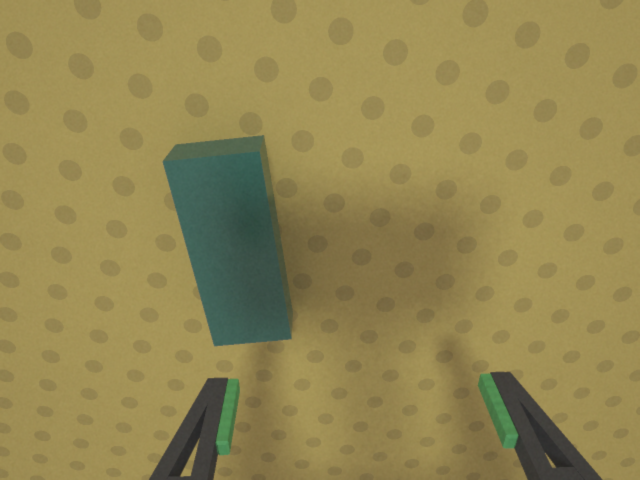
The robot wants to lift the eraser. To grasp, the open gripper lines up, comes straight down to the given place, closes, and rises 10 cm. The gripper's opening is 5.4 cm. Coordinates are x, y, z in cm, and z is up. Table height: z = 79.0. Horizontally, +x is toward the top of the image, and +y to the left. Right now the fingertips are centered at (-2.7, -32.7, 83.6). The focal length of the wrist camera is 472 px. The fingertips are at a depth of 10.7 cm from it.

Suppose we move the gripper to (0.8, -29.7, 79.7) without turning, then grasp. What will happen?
It's held firmly, and lifts cleanly.
